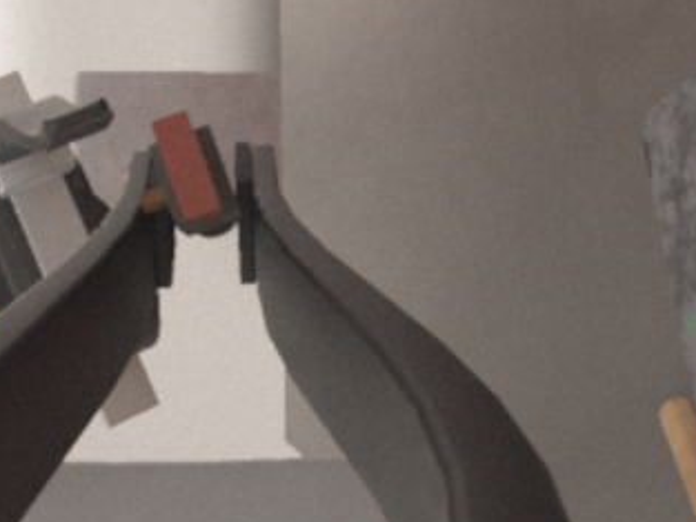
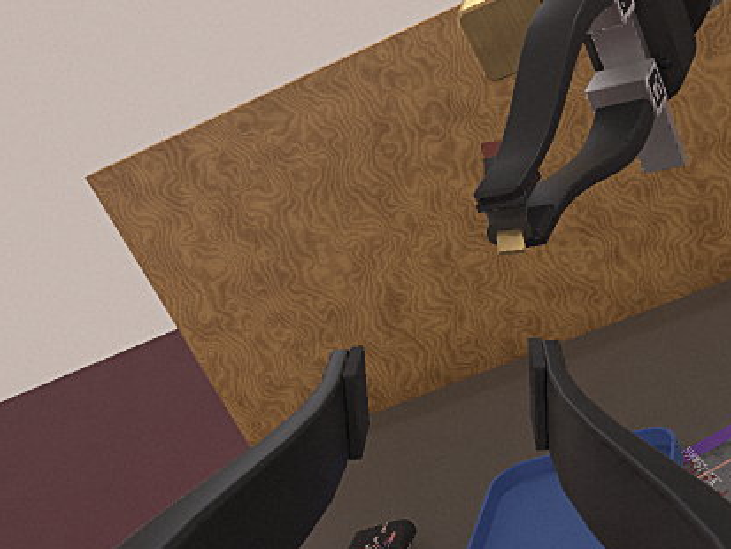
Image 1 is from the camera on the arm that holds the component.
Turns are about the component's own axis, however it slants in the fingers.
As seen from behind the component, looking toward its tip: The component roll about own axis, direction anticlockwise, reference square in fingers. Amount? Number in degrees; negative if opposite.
17.5

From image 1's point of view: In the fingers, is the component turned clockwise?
no

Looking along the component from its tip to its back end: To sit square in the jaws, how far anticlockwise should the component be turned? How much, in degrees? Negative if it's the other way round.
17.5
